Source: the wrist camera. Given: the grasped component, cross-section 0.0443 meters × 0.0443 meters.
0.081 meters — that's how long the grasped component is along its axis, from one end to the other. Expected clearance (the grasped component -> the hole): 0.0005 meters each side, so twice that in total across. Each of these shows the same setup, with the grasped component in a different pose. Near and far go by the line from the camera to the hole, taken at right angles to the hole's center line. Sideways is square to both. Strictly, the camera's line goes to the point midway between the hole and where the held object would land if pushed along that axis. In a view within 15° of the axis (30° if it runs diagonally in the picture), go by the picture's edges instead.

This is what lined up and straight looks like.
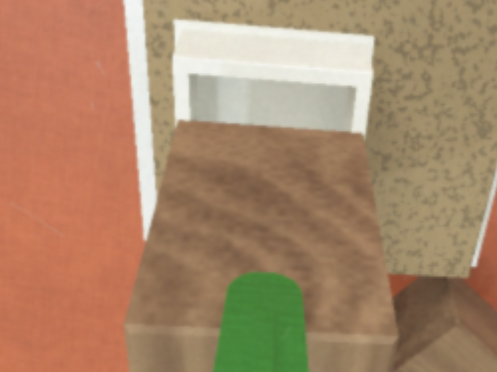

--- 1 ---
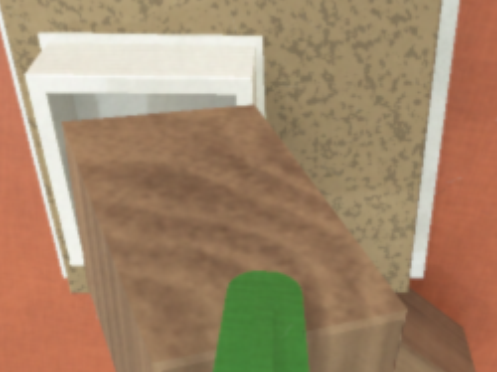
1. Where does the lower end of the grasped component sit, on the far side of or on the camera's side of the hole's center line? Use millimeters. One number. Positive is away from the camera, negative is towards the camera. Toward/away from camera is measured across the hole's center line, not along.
-2.7

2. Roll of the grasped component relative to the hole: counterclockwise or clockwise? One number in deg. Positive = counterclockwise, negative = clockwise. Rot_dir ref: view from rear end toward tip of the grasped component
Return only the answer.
-3.7

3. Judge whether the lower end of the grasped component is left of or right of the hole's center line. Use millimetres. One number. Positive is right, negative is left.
4.0
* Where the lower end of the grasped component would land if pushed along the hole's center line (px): [171, 175]

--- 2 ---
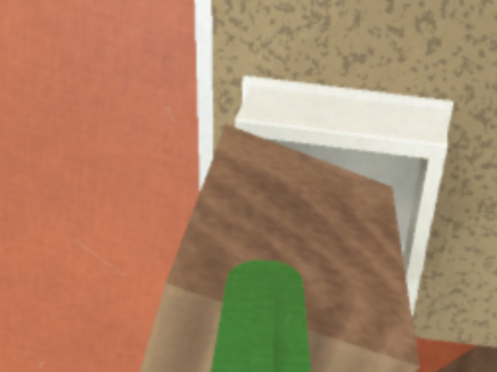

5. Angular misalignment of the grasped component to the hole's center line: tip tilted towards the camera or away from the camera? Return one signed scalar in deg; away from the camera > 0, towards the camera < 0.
5.6

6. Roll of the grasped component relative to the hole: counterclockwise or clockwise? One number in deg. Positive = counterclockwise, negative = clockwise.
-15.6

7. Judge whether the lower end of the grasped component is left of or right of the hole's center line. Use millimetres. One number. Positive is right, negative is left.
-12.8
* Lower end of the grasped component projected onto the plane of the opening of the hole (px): [284, 220]

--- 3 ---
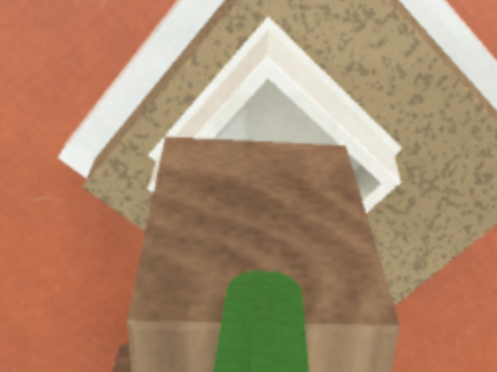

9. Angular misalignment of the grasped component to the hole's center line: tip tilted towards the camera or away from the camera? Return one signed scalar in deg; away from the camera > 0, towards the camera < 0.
3.6

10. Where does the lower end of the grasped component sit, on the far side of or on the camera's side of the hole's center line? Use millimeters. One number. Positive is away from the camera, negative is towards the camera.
-4.4

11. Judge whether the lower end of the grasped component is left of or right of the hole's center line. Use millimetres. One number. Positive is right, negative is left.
-5.2
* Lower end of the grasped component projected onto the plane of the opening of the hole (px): [257, 171]

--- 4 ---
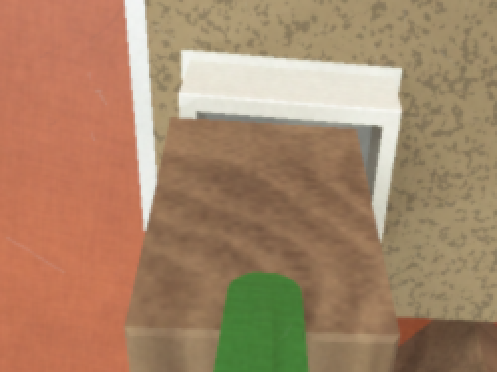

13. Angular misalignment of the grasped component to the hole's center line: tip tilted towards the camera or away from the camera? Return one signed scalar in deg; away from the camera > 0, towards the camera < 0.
-0.5

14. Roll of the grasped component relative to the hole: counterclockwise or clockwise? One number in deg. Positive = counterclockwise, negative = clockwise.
0.0

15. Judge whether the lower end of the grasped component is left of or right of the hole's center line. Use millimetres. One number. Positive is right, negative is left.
-6.2
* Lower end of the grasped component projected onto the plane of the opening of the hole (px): [262, 201]

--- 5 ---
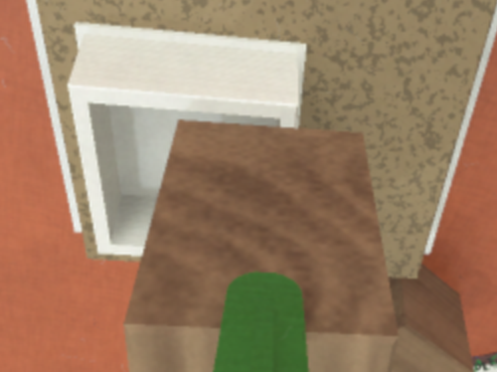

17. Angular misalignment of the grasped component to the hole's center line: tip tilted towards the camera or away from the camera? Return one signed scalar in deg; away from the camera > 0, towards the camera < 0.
11.2

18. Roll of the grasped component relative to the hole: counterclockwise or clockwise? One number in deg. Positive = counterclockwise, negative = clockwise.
0.9

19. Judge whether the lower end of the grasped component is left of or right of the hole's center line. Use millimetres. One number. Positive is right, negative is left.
20.9
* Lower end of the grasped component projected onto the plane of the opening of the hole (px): [268, 192]
